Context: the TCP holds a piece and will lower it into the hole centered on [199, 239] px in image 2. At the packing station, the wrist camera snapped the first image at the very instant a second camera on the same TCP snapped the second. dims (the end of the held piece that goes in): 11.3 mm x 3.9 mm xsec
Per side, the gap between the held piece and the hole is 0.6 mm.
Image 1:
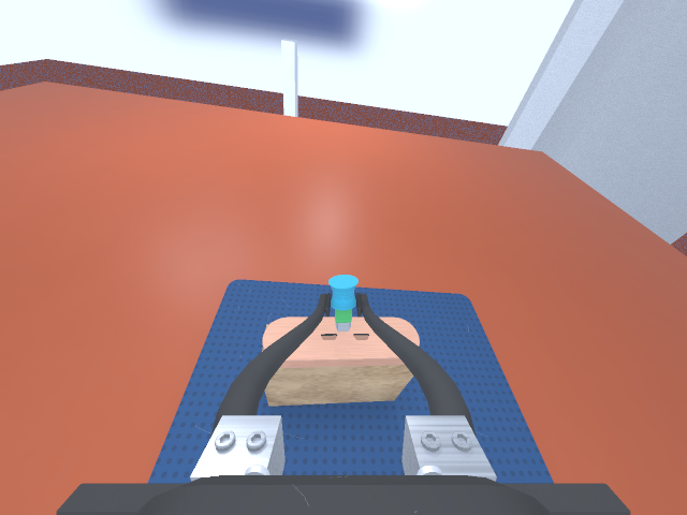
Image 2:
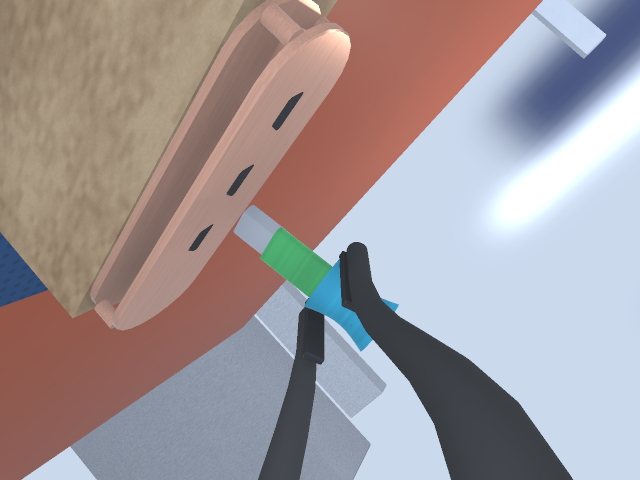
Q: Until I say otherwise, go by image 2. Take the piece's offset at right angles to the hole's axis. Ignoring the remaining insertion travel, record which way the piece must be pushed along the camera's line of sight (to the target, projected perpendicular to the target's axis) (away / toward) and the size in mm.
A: Away, 7 mm

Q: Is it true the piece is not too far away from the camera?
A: Yes
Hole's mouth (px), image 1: (361, 336)
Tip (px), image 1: (343, 329)
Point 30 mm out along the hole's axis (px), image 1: (368, 314)
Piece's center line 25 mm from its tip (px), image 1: (343, 307)
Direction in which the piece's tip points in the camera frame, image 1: [0.00, 0.78, 0.63]
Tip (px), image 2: (241, 220)
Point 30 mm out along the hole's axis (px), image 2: (265, 311)
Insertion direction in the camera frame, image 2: [-0.69, -0.71, 0.14]
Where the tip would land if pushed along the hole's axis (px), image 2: (227, 204)
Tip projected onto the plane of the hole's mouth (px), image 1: (342, 333)

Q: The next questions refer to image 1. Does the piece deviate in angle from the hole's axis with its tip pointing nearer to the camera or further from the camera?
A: Nearer

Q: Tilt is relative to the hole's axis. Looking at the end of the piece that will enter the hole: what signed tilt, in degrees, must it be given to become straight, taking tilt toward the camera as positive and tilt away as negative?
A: -3°
